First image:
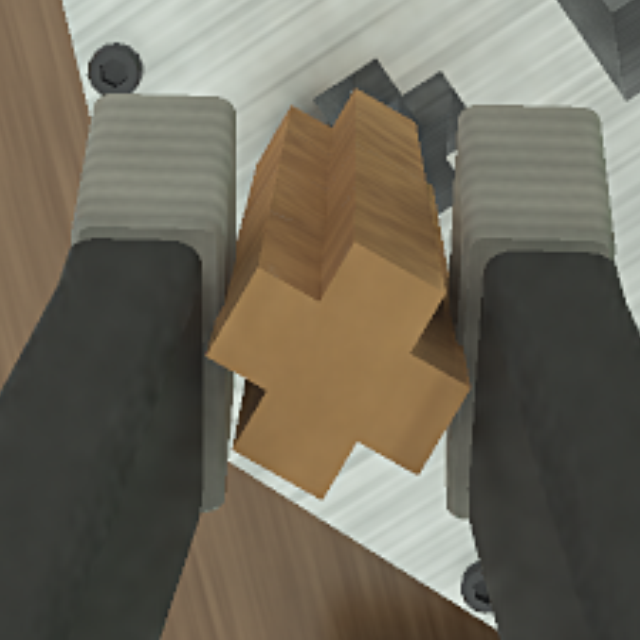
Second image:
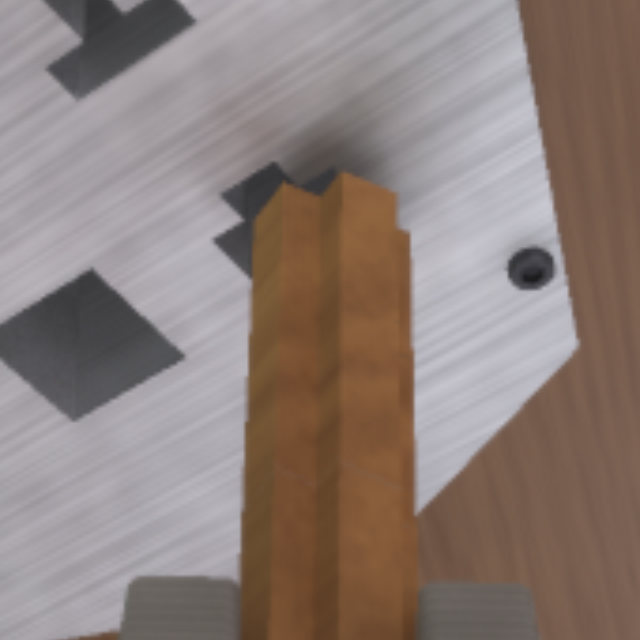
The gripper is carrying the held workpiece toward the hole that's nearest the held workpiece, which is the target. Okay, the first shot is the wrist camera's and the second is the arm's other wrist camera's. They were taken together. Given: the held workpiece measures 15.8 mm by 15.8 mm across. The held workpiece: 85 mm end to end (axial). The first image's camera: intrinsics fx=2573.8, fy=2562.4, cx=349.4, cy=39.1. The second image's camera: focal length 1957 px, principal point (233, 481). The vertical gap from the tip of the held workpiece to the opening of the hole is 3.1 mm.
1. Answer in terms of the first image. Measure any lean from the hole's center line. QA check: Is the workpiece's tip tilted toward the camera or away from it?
The tip is tilted 8.0° away from the camera.
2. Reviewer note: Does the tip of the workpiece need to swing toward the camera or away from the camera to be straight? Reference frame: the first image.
The tip needs to swing 8.0° toward the camera.
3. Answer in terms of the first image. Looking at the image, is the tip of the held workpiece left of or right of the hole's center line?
Left
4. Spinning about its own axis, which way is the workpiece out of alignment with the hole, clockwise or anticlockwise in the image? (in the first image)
It's out anticlockwise.
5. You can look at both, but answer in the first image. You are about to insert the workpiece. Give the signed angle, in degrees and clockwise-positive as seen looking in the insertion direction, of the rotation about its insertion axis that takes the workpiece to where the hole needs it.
+25.6°
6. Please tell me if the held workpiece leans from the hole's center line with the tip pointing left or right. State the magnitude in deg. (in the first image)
Left, 2.0°
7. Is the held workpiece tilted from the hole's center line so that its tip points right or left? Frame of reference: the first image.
Left
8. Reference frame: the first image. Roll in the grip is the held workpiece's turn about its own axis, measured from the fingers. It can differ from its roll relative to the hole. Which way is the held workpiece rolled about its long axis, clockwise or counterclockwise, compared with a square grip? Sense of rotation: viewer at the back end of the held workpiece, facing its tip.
Clockwise
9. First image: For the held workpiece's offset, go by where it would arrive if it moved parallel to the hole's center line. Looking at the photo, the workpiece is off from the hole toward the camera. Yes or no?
No
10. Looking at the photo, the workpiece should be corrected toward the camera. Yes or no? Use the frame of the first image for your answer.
Yes
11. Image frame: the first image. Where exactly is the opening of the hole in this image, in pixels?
(392, 146)
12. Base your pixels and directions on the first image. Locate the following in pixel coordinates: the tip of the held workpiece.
(344, 174)
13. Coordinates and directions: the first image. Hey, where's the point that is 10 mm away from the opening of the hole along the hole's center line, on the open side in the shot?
(387, 174)
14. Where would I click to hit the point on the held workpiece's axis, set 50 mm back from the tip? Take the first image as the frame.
(341, 271)
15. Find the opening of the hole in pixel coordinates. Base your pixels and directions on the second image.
(290, 224)
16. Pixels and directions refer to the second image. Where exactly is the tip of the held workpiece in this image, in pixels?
(332, 226)
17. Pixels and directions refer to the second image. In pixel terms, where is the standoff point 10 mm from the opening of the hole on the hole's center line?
(294, 284)
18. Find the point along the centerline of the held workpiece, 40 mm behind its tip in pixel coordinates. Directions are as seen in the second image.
(329, 528)
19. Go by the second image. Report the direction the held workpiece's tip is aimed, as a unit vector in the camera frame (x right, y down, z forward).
[0.04, -0.81, 0.58]
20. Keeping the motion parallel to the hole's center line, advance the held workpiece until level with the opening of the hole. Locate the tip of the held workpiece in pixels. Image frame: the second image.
(331, 208)
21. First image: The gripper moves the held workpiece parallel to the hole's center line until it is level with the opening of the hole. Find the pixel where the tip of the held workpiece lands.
(346, 166)
